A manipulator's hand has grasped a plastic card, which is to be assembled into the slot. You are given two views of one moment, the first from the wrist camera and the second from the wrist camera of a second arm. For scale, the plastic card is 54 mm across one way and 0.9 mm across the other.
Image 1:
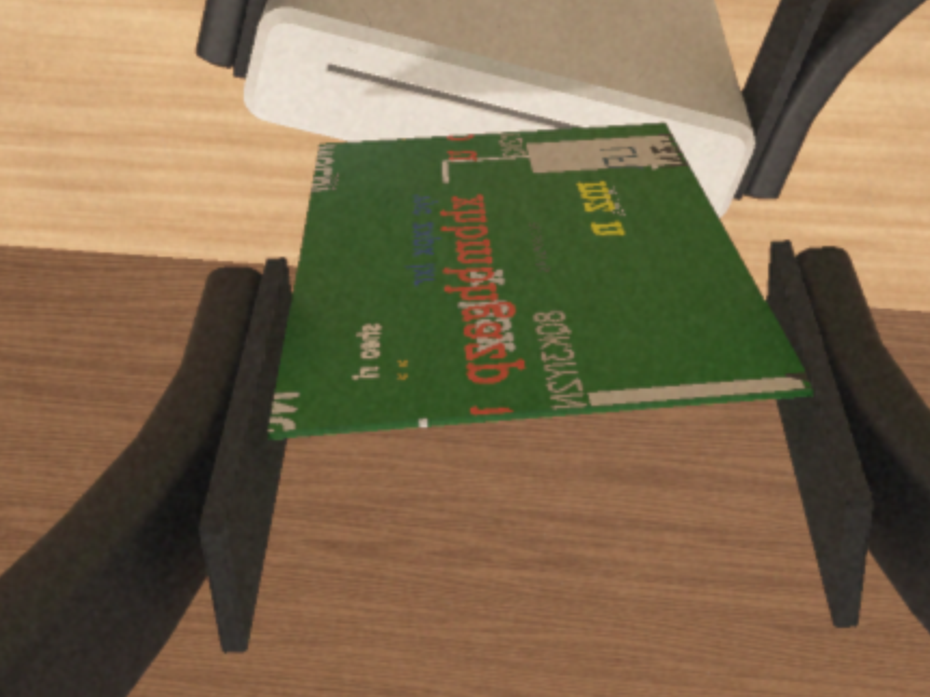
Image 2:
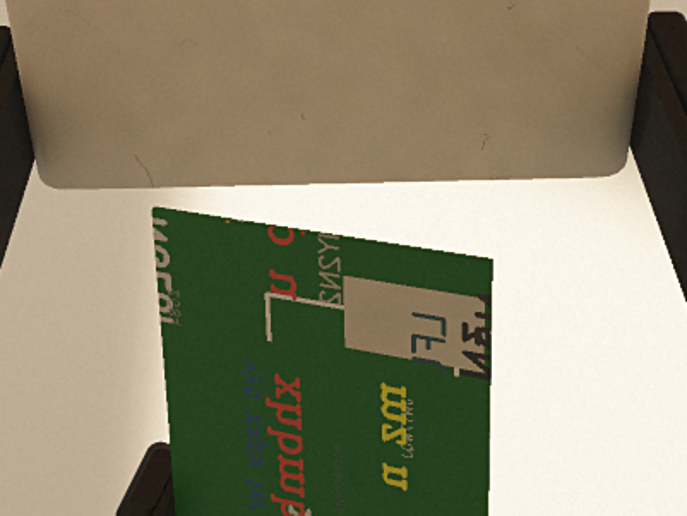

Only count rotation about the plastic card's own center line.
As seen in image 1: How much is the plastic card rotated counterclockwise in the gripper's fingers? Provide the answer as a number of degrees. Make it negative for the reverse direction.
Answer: 0

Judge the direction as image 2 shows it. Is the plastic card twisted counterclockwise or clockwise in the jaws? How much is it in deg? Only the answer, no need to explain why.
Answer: 0 degrees
